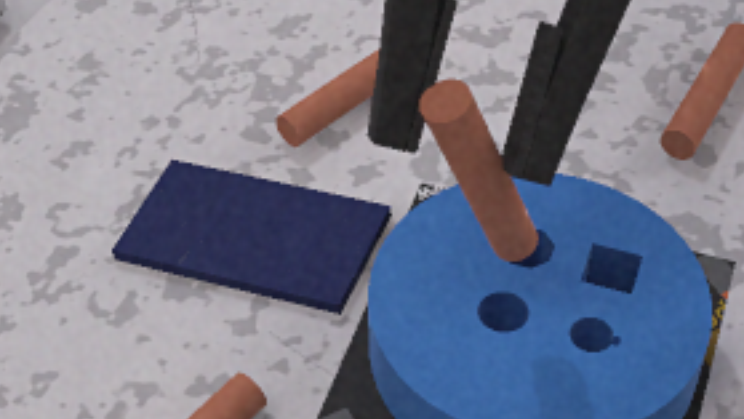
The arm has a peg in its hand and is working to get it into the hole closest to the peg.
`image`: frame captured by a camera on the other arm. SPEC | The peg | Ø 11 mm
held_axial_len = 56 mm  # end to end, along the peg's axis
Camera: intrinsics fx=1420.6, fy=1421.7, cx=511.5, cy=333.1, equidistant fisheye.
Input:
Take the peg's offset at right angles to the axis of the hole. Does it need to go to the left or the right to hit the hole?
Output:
left

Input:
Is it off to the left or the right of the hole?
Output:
right

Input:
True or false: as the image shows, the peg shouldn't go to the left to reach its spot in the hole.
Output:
False

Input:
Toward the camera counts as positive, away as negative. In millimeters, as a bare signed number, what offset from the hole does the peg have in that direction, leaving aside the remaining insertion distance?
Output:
-4.5

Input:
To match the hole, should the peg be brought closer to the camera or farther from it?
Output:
Closer

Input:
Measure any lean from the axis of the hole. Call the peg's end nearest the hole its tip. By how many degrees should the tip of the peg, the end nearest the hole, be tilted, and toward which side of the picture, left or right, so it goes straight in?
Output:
18° to the left

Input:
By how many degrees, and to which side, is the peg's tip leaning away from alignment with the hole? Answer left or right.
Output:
18 degrees, right

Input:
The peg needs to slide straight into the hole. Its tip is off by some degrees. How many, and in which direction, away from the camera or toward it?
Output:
12 degrees, away from the camera.

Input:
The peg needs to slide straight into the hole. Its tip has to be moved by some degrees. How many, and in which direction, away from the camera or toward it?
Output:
12 degrees, toward the camera.
